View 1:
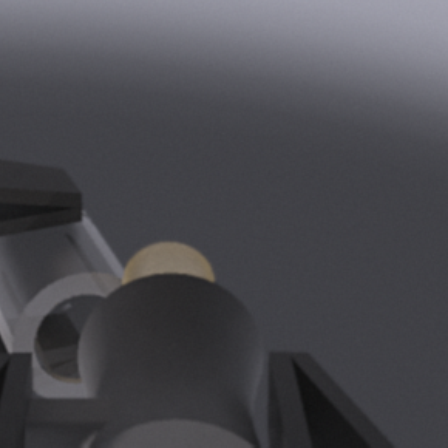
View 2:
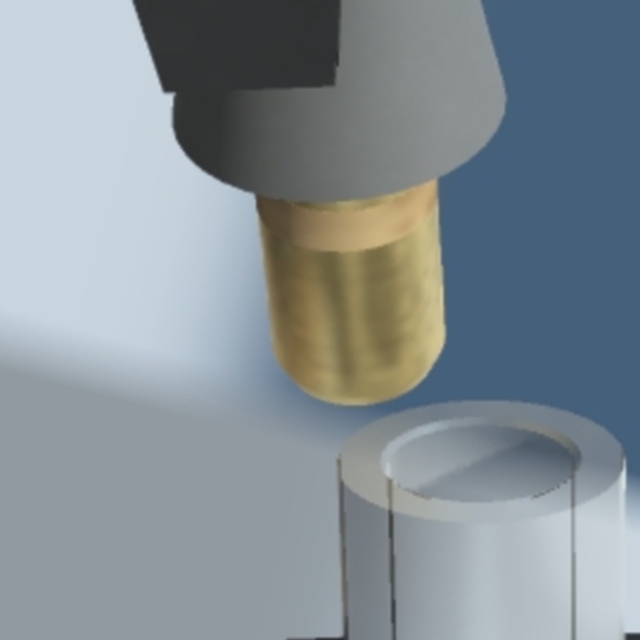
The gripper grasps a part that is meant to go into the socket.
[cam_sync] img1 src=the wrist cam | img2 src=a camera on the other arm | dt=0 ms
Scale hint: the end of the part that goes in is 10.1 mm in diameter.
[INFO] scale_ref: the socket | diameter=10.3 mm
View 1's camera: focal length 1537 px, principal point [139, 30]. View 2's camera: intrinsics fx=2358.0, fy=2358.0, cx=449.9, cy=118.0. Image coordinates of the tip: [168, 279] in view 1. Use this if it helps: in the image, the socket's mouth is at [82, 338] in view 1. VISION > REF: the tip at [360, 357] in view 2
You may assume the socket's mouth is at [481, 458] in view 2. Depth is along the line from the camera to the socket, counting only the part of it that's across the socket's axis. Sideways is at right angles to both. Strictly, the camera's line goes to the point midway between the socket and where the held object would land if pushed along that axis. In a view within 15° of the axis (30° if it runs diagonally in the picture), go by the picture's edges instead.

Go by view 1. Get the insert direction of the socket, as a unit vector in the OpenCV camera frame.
[-0.30, -0.29, 0.91]
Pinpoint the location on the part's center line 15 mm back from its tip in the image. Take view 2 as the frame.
[342, 146]
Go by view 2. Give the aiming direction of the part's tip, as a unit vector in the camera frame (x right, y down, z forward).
[0.04, 0.83, 0.56]
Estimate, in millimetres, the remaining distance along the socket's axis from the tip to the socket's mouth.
2 mm
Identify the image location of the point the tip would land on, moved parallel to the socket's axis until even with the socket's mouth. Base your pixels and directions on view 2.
[361, 394]
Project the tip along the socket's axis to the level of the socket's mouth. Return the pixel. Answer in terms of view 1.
[161, 269]
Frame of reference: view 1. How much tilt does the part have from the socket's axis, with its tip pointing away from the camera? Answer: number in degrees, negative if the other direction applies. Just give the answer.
+10
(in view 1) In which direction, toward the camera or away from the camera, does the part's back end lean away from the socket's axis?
Toward
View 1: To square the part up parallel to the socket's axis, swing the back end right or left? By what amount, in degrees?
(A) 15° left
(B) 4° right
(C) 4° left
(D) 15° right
D
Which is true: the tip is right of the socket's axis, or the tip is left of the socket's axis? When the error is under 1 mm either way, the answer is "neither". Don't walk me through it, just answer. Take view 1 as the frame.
Right
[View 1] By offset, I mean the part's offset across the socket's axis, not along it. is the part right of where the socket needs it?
yes
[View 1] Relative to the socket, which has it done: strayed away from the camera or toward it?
toward
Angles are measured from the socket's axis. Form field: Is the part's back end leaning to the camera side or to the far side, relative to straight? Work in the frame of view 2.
The back end leans 18° to the camera side.
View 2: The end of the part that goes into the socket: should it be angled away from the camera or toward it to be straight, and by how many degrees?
Toward the camera, 18°
